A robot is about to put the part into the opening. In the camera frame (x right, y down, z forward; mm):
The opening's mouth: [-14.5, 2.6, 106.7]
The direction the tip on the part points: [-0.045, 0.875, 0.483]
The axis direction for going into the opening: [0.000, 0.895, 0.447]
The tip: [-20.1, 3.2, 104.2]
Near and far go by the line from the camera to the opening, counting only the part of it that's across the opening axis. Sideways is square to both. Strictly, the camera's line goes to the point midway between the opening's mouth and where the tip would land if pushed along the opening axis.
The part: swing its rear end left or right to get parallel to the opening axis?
left

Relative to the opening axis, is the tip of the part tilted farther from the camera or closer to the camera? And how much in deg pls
3° farther

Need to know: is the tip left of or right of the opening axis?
left

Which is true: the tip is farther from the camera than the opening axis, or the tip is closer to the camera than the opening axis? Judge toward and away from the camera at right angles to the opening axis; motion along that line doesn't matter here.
closer
